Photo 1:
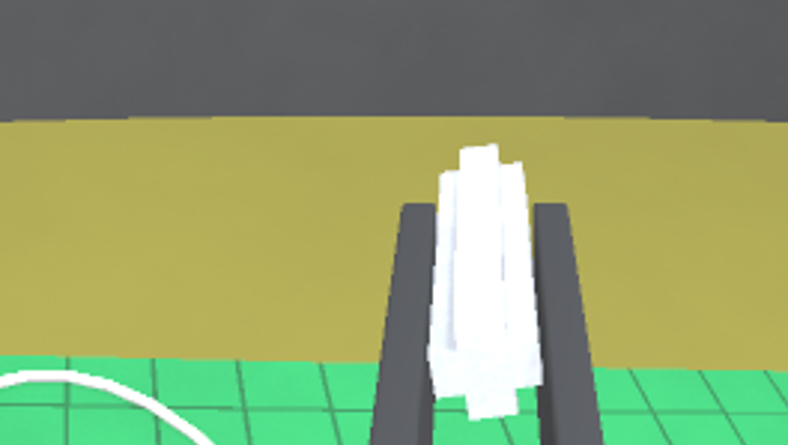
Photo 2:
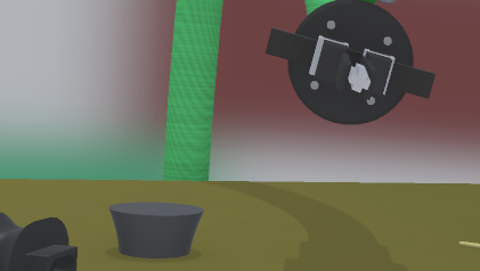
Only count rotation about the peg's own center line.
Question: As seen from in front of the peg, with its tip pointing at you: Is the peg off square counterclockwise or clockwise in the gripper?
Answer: Clockwise
